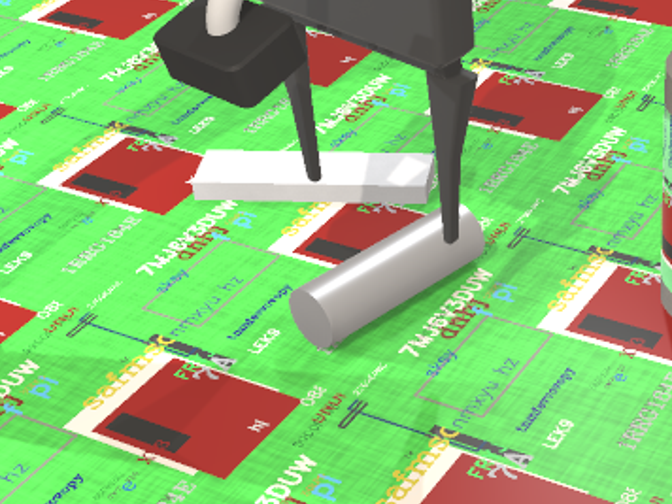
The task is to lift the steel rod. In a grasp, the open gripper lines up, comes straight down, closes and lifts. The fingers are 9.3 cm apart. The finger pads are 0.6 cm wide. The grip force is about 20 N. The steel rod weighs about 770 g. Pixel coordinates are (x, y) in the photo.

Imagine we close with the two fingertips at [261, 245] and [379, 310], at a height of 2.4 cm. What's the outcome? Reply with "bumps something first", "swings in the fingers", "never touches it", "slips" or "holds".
slips
